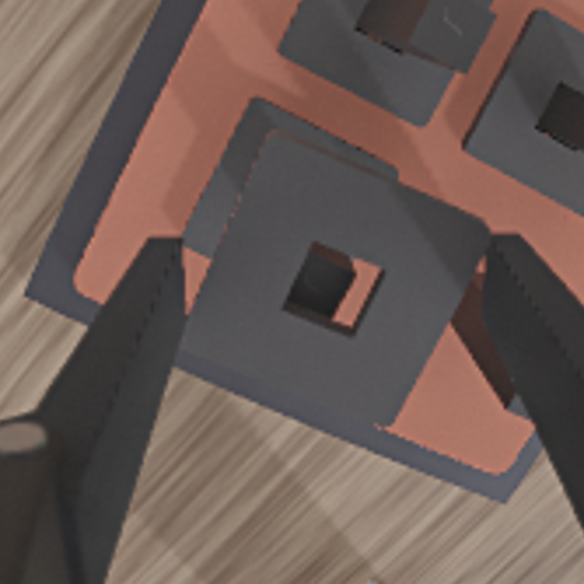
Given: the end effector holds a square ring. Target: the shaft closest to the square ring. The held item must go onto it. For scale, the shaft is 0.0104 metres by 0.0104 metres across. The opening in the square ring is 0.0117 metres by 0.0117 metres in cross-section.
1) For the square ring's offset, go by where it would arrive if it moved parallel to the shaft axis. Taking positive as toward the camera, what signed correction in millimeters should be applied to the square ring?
-2.2 mm

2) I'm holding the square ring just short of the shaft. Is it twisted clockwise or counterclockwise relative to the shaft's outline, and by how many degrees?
Counterclockwise, 4 degrees.

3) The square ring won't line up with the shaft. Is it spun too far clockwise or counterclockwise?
It's spun 4° too far counterclockwise.

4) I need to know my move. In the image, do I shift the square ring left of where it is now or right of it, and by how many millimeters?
Left of it, 3.3 mm

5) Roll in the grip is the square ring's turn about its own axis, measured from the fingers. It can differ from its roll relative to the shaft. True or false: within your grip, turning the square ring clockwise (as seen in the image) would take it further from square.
True

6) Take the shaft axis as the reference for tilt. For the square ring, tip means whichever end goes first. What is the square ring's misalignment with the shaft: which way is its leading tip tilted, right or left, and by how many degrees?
Right, 5 degrees

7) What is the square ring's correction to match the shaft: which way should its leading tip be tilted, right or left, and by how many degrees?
Left, 5 degrees

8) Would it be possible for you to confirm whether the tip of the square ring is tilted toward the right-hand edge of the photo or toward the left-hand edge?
It is tilted toward the right-hand edge.
